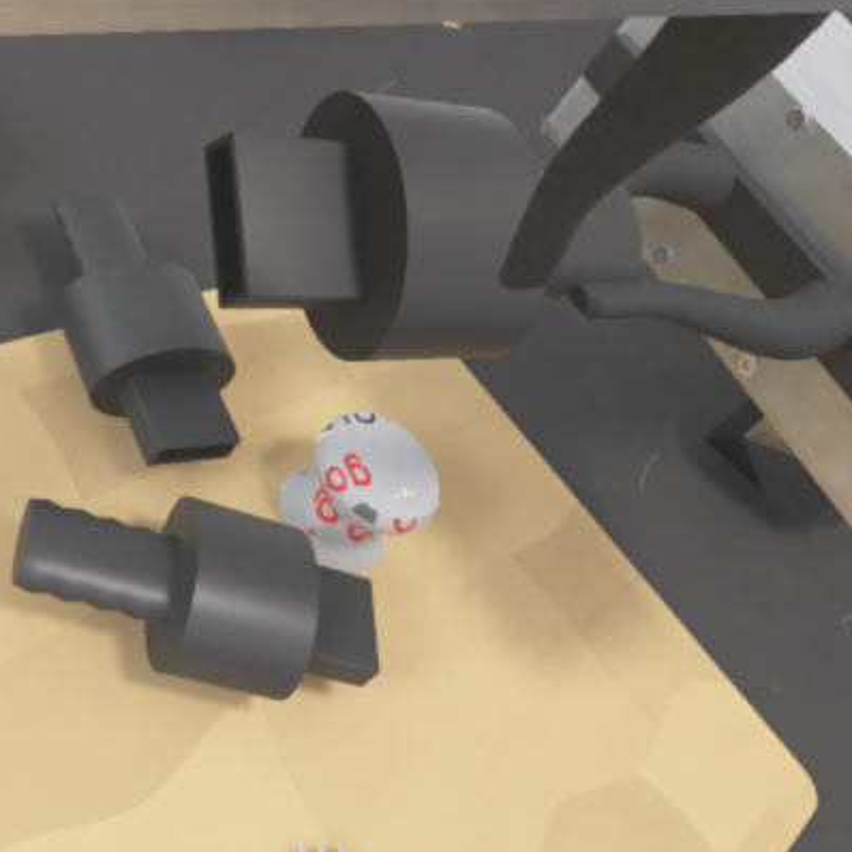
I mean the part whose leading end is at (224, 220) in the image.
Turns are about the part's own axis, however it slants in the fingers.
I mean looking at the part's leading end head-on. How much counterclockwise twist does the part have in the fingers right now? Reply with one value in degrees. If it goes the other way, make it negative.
-30.4

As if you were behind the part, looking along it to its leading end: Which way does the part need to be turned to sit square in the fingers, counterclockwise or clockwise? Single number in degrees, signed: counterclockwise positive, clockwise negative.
-30.4
